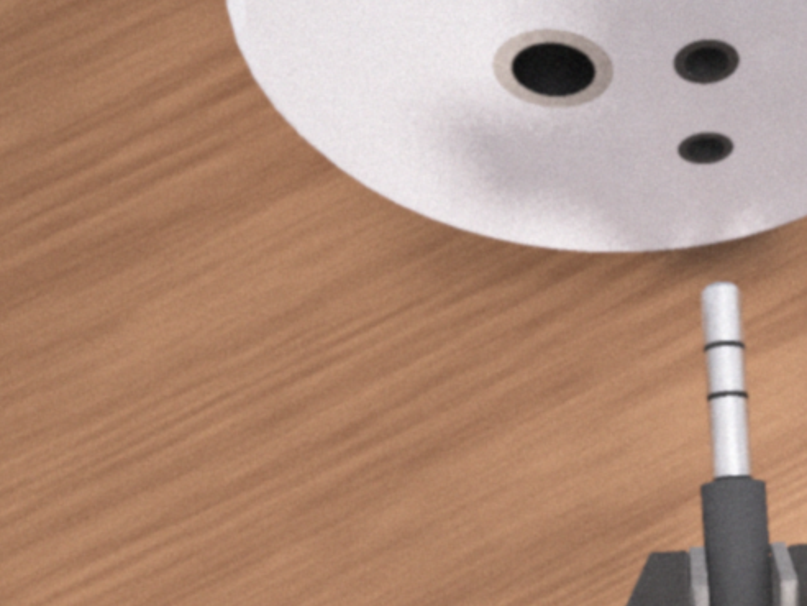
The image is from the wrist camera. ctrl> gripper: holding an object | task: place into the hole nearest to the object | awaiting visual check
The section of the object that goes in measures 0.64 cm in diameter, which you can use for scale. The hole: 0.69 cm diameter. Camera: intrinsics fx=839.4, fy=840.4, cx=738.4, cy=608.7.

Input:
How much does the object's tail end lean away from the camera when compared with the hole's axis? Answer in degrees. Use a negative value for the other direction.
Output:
-0.2
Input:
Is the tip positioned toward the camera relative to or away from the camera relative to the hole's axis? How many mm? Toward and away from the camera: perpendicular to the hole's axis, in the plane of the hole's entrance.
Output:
Away, 0.8 mm
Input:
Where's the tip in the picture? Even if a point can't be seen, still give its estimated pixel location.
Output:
[720, 288]
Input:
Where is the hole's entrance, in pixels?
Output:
[706, 62]
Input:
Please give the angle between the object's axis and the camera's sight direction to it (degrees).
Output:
68.0°
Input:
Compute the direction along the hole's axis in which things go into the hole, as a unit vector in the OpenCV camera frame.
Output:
[-0.09, -1.00, 0.02]
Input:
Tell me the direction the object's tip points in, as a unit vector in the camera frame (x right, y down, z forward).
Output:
[-0.06, -1.00, 0.02]
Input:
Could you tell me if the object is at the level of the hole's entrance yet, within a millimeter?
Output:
No
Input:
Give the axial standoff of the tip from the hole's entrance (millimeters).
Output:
34.2 mm
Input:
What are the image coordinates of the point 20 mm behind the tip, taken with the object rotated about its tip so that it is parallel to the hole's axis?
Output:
[731, 418]
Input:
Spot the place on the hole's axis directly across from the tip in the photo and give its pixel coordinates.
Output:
[725, 285]
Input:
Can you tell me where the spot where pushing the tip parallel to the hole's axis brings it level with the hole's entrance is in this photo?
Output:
[701, 66]
